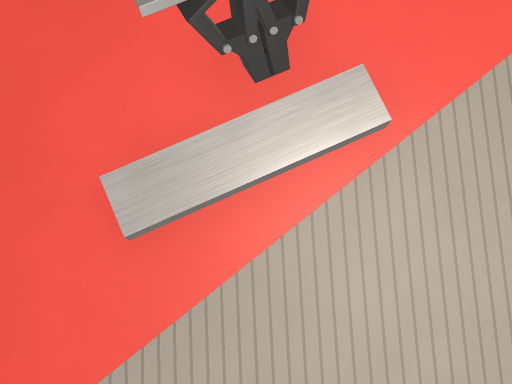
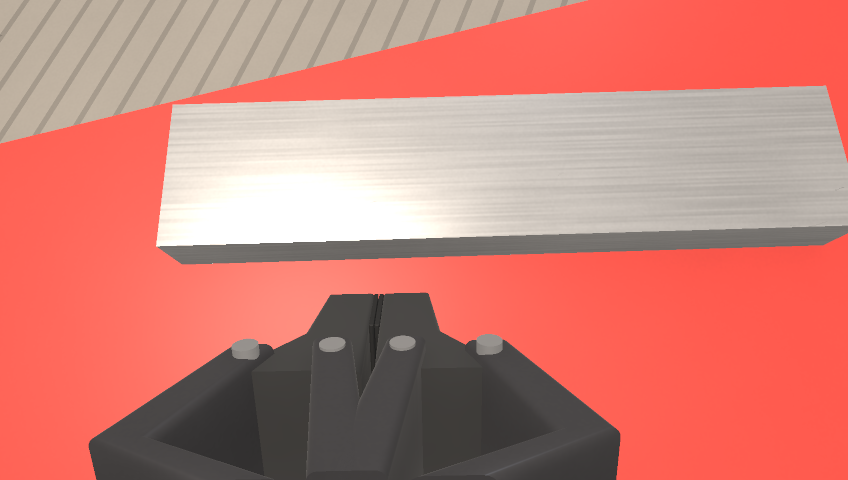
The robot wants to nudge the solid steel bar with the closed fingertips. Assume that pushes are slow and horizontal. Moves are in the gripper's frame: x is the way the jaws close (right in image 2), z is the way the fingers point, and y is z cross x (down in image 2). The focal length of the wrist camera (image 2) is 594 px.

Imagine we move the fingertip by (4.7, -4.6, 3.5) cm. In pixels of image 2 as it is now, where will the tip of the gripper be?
(564, 109)

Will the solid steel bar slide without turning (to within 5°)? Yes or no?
Yes
